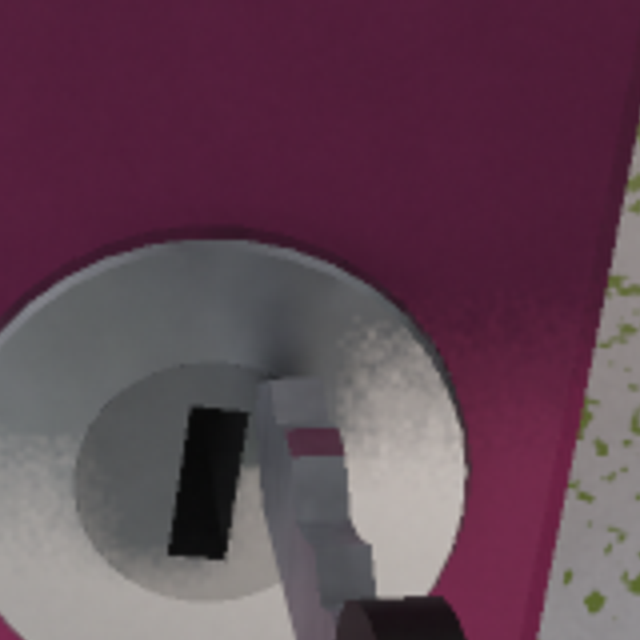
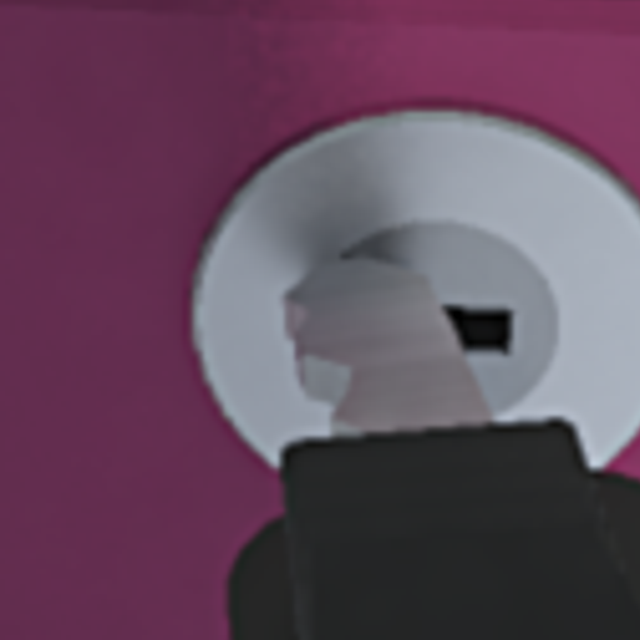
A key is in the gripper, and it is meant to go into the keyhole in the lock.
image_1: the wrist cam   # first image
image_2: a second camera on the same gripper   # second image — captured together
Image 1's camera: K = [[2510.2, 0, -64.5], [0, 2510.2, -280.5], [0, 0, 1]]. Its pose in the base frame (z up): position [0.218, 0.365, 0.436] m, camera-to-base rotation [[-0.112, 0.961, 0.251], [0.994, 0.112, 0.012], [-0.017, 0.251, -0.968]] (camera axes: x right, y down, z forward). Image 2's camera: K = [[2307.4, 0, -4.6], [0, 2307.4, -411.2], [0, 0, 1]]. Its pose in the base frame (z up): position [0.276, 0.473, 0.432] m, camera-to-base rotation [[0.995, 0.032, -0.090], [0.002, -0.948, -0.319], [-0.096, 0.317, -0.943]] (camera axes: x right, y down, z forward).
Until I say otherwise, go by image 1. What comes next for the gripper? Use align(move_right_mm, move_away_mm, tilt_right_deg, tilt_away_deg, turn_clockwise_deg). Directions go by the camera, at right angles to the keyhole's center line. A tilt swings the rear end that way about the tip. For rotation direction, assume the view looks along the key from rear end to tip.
align(-4.8, 4.3, -2, -10, 7)
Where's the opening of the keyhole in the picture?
[208, 483]
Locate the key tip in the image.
[282, 403]
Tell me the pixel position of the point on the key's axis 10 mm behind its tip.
[317, 534]
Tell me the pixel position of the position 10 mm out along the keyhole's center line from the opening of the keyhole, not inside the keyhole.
[225, 590]
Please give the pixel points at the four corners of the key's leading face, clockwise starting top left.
[257, 385], [308, 383], [306, 422], [255, 424]
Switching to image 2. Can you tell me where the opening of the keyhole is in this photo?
[434, 326]
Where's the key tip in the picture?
[343, 280]
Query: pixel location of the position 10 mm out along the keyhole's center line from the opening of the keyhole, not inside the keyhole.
[448, 437]
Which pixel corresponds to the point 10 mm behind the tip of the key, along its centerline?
[381, 374]
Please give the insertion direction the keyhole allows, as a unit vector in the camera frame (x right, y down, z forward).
[0.10, -0.32, 0.94]
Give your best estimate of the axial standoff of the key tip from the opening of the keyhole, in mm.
0.5
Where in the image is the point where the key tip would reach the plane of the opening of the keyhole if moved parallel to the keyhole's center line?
[343, 275]
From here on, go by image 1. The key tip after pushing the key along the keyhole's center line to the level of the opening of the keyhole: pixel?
[281, 399]
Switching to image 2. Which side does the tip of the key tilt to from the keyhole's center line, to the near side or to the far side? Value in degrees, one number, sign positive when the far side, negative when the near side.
3.8
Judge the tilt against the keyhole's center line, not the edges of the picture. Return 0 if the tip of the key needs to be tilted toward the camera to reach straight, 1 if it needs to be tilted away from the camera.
0
